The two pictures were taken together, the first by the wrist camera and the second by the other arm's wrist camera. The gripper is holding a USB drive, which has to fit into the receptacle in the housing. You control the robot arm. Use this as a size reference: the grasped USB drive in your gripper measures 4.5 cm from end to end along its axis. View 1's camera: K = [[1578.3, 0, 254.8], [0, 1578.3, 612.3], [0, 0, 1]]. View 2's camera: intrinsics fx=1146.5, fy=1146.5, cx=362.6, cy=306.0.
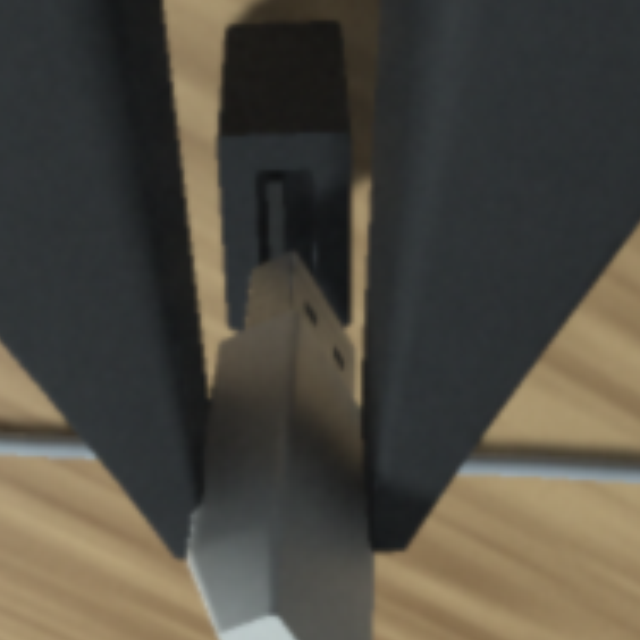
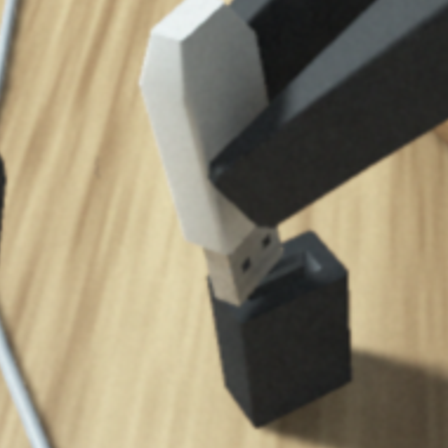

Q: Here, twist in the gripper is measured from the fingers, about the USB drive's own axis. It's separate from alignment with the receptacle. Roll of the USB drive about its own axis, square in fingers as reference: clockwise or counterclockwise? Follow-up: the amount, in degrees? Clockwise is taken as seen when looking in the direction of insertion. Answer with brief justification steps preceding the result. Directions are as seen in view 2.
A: Across its leading end, its midline runs from (237, 271) to (262, 280)
Square in the fingers, that would run from (243, 267) to (257, 284)
So it's rolled about 27° counterclockwise
Answer: counterclockwise, 27°

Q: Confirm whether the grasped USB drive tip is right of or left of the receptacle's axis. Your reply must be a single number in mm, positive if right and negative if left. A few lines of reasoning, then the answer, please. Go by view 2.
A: Leading end at (250, 275), receptacle at (277, 274)
Gap along the axis ≈ 4.1 mm
Pushed straight in, it lands at (252, 294)
Its miss has a component of 27.3 px left
Scale that way ≈ 6.59 px/mm
Offset = 27.3 / 6.59 = 4.1 mm
Answer: -4.1

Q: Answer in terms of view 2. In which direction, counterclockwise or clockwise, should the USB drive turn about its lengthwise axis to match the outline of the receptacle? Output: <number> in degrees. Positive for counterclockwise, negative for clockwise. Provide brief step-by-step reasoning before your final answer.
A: Across its leading end, its midline runs from (237, 271) to (262, 280)
Matched to the receptacle, that would run from (243, 267) to (257, 284)
So it's rolled about 27° counterclockwise
Answer: -27

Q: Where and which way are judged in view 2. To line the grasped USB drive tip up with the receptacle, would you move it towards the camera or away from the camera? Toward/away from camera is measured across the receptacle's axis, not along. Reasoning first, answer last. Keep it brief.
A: View 2: leading end at (250, 275), receptacle at (277, 274)
View 1: leading end at (305, 310), receptacle at (286, 236)
Let g be the gap along the axis, d the offset away from view 2's camera, and s the offset to the right in view 2
s ≈ -4.1 mm
In view 2 it looks 0.2 mm out along the axis: 0.69 g + 0.72 d + 0.01 s = 0.2
In view 1 it looks 1.6 mm across the axis (right is positive): -0.92 d + 0.4 s = 1.6
Solving: g = 4.0 mm, d = -3.5 mm
Answer: away

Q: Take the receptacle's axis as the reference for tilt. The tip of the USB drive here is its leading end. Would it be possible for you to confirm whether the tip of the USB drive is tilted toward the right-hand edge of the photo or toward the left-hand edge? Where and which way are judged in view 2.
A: It is tilted toward the right-hand edge.

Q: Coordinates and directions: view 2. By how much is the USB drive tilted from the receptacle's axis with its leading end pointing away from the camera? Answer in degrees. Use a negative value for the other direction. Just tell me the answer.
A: -2

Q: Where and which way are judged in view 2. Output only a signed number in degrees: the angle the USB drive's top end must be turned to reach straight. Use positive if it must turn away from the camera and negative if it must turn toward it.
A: -2
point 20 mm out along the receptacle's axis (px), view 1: (287, 352)
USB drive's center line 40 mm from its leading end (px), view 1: (281, 618)
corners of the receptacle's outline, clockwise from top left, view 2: (233, 280), (304, 248), (321, 268), (249, 302)
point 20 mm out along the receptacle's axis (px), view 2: (268, 176)
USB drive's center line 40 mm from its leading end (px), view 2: (196, 49)
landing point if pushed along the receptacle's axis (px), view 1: (304, 288)
